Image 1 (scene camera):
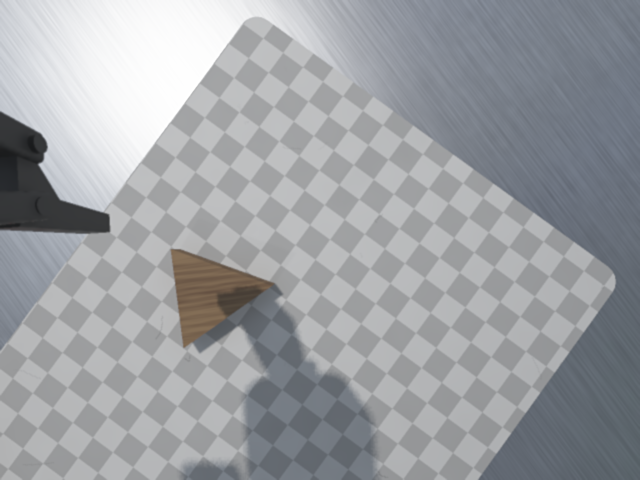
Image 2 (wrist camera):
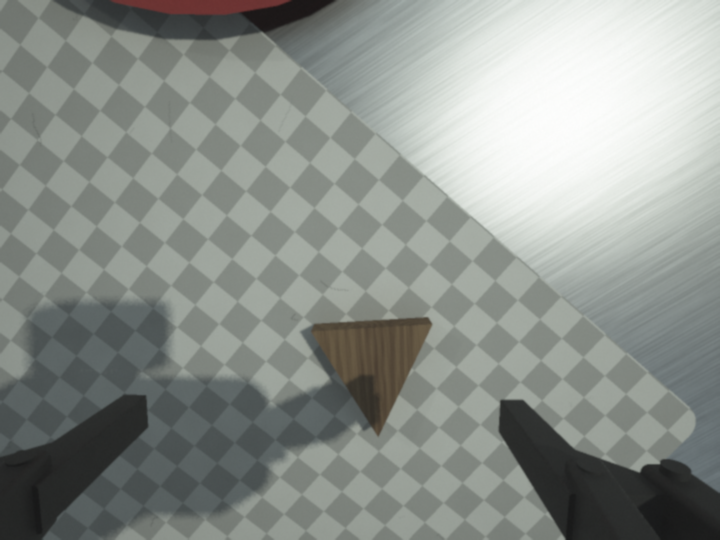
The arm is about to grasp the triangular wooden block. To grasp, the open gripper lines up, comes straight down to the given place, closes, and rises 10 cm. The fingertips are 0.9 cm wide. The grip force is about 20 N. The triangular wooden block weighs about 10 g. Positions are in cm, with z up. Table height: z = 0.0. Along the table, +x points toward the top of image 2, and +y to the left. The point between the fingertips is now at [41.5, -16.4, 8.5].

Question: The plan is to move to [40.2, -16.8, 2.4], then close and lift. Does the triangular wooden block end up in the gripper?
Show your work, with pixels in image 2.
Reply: Open fingertips: [236, 372] and [461, 374]
Their height above the table: 2.4 cm
Way in: clear.
Between the pads: nothing. They close 1.1 cm short of it.
Answer: No
